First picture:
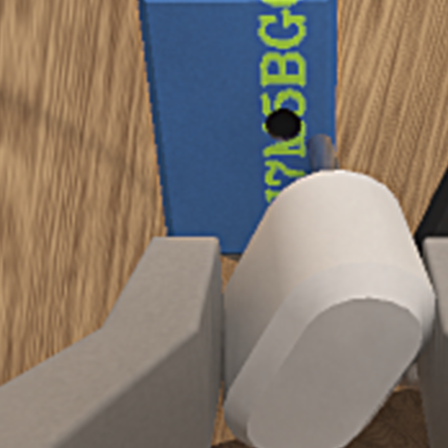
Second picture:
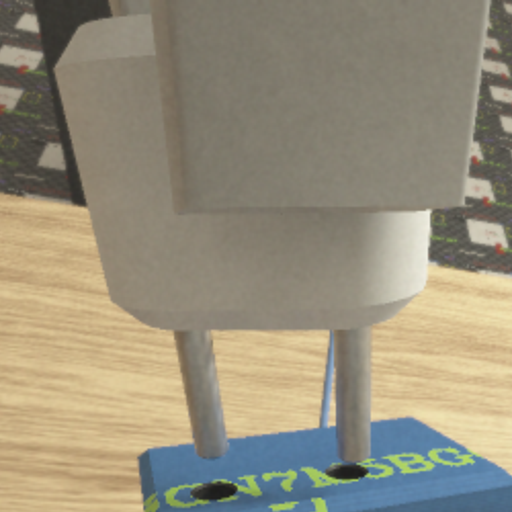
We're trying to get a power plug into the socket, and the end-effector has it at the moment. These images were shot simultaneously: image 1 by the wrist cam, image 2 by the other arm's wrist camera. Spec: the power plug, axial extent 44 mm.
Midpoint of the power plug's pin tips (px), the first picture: [294, 188]
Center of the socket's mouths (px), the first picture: [284, 173]
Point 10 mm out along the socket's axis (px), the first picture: [281, 202]
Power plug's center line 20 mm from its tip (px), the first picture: [308, 261]
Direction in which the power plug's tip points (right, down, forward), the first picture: [-0.12, -0.55, 0.83]
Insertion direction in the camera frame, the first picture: [0.02, -0.49, 0.87]
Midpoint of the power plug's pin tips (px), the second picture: [282, 455]
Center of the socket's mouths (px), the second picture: [282, 480]
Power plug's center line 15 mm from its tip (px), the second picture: [271, 343]
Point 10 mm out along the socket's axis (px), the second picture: [279, 410]
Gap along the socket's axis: 4.5 mm
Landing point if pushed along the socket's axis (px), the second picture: [283, 486]
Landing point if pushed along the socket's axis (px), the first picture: [295, 175]
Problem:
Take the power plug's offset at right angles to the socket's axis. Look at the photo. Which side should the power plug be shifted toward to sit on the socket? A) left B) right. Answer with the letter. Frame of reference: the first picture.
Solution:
A
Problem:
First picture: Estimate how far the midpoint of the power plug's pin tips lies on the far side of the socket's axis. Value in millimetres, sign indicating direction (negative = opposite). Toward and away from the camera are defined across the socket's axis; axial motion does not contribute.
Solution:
+0.2
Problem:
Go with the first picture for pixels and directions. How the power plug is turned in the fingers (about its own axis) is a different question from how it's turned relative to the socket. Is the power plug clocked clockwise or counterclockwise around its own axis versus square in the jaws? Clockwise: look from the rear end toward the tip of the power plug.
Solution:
Clockwise
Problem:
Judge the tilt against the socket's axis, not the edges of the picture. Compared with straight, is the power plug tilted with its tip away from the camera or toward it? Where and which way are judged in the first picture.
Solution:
It's tilted with its tip toward the camera.
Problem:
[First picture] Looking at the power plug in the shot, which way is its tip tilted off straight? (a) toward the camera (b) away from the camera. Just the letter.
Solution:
a
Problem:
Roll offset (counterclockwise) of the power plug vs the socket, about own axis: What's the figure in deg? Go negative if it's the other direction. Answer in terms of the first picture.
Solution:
-26
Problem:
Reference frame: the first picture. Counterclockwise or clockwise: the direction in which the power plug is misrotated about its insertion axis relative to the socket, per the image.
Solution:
clockwise
